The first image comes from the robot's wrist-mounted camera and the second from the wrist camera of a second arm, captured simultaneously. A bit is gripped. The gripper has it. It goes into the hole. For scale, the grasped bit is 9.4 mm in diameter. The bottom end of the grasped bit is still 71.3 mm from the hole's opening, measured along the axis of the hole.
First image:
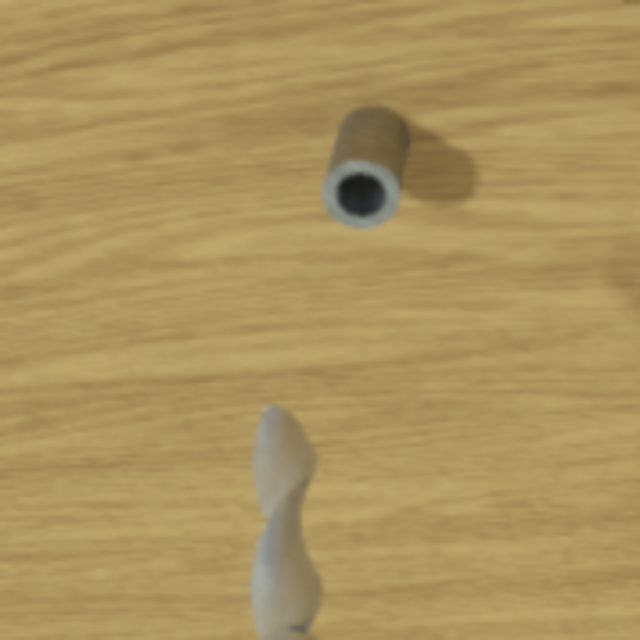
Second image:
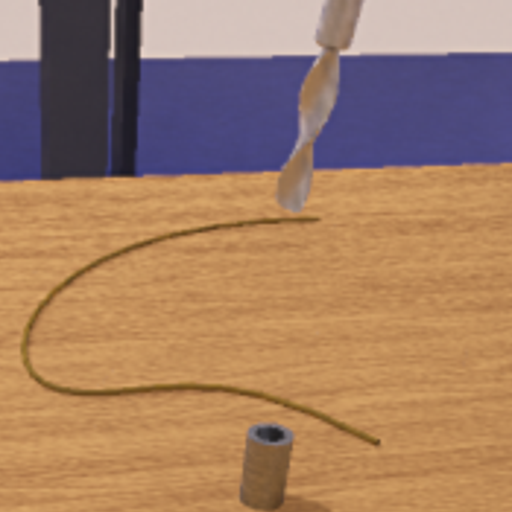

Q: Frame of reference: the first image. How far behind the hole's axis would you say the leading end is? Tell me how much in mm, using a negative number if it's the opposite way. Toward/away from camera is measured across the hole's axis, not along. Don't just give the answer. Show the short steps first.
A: The first image: leading end at (285, 426), hole at (360, 195)
The second image: leading end at (288, 206), hole at (270, 434)
Let g be the gap along the axis, d the offset away from the first image's camera, and s the offset to the right in the first image
s ≈ -4.2 mm
In the first image it looks 34.2 mm out along the axis: 0.49 g + 0.87 d + 0.02 s = 34.2
In the second image it looks 62.8 mm out along the axis: 0.88 g - 0.48 d + 0.03 s = 62.8
Solving: g = 71.1 mm, d = -0.7 mm
=> -0.7
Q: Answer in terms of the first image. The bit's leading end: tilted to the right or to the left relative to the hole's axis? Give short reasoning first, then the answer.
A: Leading end at (285, 426)
30 mm back along its center line: (287, 584)
If it were straight, that would be at (256, 578)
The difference has a component of 31.3 px to the right
At about 7.87 px/mm, that's 31.3 / 7.87 = 4.0 mm
Its tail end leans asin(4.0 / 30) = 8° that way, so its leading end points to the left
=> left
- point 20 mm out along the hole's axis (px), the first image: (349, 249)
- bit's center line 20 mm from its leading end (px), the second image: (308, 131)
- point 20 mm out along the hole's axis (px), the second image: (278, 377)
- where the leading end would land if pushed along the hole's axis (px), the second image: (257, 431)
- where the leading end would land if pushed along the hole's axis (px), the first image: (340, 186)
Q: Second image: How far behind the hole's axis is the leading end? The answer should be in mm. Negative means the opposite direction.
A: 0.6
